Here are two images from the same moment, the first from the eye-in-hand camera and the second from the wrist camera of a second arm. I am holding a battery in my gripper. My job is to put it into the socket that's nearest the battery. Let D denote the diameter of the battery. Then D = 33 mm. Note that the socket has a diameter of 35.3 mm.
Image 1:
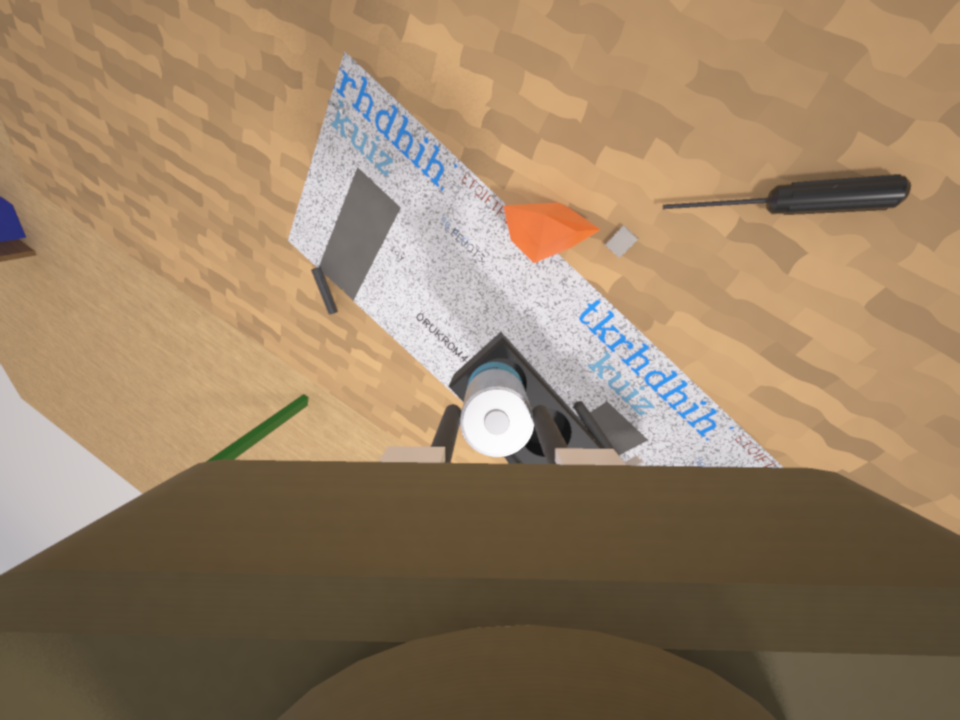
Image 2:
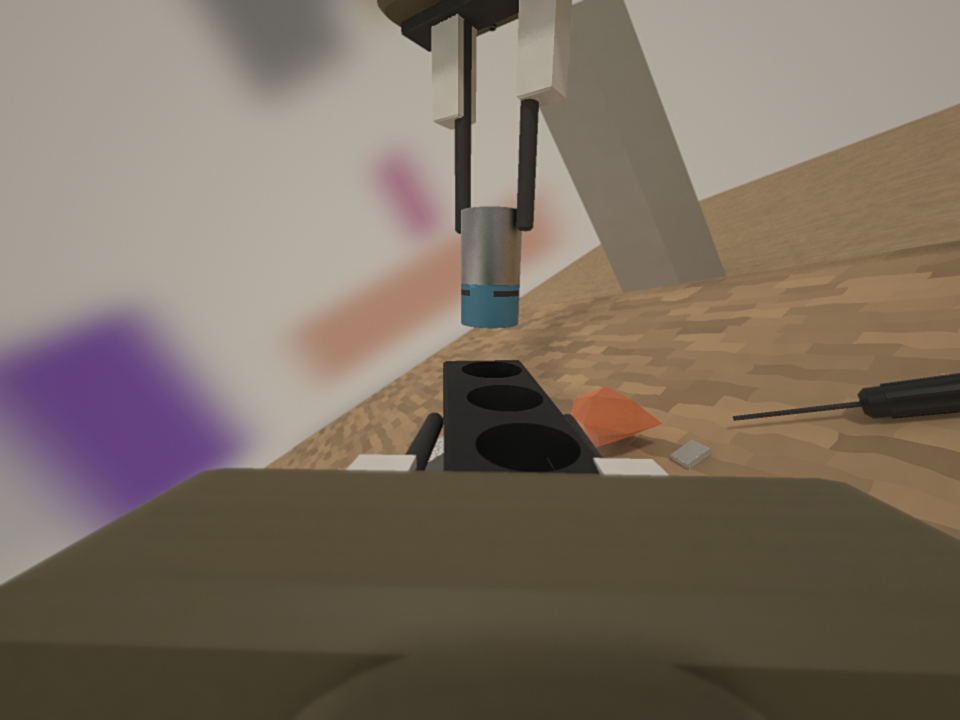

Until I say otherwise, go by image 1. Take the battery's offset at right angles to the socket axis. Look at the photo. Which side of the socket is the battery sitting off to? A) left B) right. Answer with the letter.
A
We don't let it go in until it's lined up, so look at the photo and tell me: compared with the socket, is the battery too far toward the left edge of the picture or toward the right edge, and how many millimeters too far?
Toward the left edge, 4.4 mm
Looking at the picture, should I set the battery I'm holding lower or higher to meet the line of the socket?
lower
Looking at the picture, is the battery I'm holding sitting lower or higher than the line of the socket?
higher
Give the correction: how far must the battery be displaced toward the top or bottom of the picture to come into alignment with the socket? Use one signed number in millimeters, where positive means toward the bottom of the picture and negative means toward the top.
+3.2 mm
